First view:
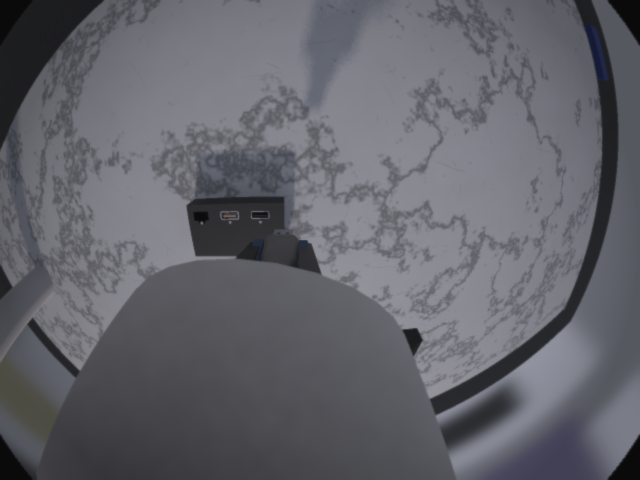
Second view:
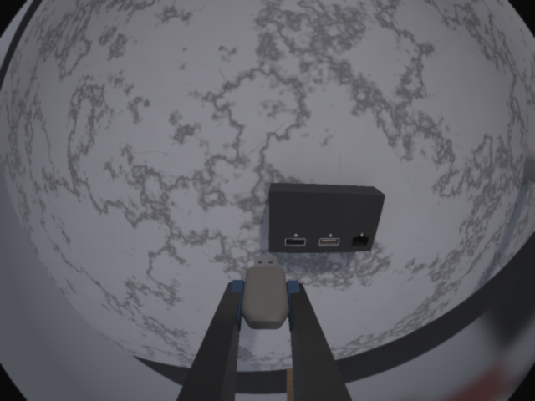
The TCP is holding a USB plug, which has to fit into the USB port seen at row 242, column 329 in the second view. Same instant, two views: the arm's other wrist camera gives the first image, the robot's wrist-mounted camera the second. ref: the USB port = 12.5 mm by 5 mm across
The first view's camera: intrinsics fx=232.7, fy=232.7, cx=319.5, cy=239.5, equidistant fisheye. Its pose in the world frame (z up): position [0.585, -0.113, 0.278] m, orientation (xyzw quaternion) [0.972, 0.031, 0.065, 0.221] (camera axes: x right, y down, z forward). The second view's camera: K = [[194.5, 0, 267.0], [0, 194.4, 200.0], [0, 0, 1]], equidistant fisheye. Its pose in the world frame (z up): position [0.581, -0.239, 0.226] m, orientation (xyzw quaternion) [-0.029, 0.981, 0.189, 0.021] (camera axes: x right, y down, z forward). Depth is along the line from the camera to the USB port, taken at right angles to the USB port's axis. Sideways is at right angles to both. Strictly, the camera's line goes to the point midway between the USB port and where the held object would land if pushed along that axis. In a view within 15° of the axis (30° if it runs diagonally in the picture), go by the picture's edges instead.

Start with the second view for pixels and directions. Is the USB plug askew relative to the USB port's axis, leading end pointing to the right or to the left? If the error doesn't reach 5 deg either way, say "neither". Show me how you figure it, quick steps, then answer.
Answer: Leading end at (265, 259)
30 mm back along its center line: (265, 301)
If it were straight, that would be at (261, 303)
The difference has a component of 4.2 px to the right
At about 2.36 px/mm, that's 4.2 / 2.36 = 1.8 mm
Its rear end leans asin(1.8 / 30) = 3° that way, so its leading end points to the left
Final answer: neither
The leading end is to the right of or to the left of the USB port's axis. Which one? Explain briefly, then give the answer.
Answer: Leading end at (265, 259), USB port at (329, 242)
Gap along the axis ≈ 22.7 mm
Pushed straight in, it lands at (267, 236)
Its miss has a component of 60.2 px to the left
Scale that way ≈ 1.56 px/mm
Offset = 60.2 / 1.56 = 38.6 mm
Final answer: Left
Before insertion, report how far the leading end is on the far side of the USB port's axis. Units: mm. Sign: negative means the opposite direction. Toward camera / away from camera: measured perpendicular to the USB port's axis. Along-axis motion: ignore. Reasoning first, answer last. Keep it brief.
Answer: The second view: leading end at (265, 259), USB port at (329, 242)
The first view: leading end at (284, 232), USB port at (229, 215)
Let g be the gap along the axis, d the offset away from the second view's camera, and s the offset to the right in the second view
s ≈ -38.6 mm
In the second view it looks -3.5 mm out along the axis: 0.6 g + 0.77 d + 0.2 s = -3.5
In the first view it looks -11.0 mm out along the axis: 0.42 g - 0.56 d + 0.71 s = -11.0
Solving: g = 22.7 mm, d = -12.2 mm
Final answer: -12.2
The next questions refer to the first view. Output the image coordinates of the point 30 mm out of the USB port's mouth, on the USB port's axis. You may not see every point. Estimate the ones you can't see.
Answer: (217, 232)
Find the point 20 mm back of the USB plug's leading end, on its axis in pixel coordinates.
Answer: (281, 248)
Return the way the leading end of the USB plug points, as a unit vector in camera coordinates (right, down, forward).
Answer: [-0.06, -0.46, 0.89]
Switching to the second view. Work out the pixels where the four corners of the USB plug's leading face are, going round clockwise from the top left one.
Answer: (254, 255), (276, 255), (276, 262), (254, 262)
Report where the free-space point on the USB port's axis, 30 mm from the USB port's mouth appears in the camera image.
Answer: (340, 272)
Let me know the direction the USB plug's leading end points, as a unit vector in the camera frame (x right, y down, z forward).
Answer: [0.00, -0.35, 0.94]
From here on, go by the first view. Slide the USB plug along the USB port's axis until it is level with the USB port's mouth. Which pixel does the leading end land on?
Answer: (284, 219)
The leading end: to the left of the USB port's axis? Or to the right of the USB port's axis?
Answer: Right
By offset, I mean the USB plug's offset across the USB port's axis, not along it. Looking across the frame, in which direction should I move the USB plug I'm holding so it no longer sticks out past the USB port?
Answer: To the left.
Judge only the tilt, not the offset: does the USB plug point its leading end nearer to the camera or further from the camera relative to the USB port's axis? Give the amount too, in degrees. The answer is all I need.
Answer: 3 deg nearer
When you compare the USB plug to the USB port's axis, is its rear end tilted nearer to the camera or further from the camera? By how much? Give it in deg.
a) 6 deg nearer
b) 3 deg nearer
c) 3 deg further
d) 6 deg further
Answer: c
